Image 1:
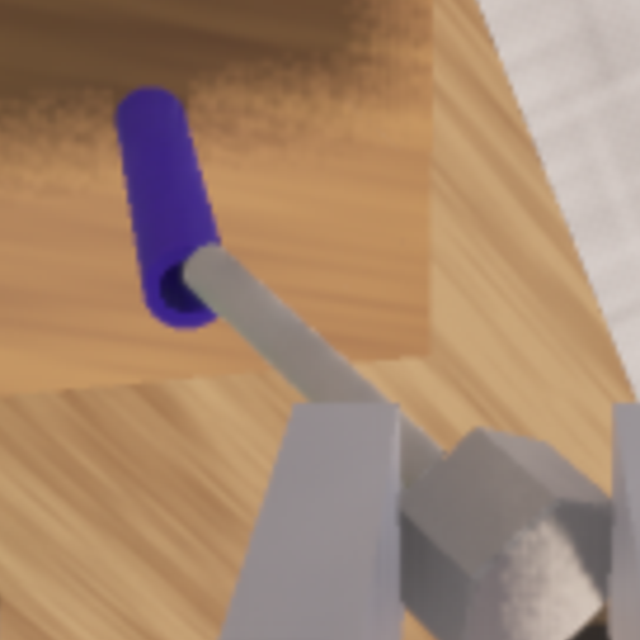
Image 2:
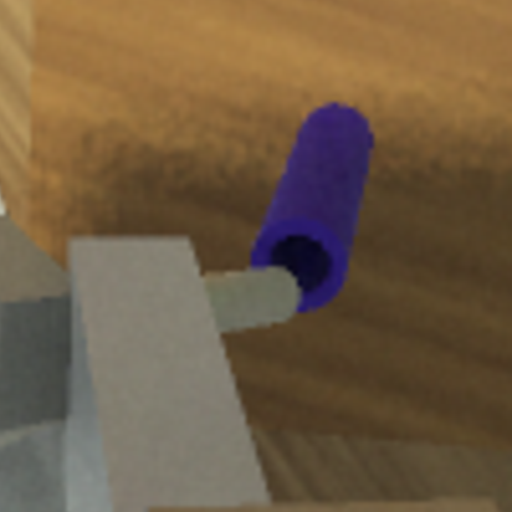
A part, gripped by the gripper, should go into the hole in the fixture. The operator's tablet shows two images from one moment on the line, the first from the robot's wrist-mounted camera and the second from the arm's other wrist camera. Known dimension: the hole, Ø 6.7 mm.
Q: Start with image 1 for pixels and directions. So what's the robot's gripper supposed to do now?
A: Tilt the part's tail end 21° left and 14° closer to the camera, pivoting on its tip. Shift the part 3 mm left and 3 mm farther from the camera. Then guide it straight in.
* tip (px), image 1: x=206, y=267
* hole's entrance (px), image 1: x=187, y=288
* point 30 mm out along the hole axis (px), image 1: x=212, y=402
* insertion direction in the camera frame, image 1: [-0.25, -0.39, 0.89]
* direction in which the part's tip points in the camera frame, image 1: [-0.60, -0.46, 0.65]
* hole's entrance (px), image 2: x=298, y=265
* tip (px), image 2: x=274, y=294
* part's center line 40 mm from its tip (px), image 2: x=71, y=324
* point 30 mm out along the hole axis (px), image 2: x=272, y=350
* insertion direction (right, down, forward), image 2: [0.25, -0.19, 0.95]
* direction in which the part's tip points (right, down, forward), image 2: [0.60, 0.01, 0.80]
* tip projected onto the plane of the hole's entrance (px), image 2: x=276, y=291
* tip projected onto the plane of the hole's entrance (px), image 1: x=205, y=262
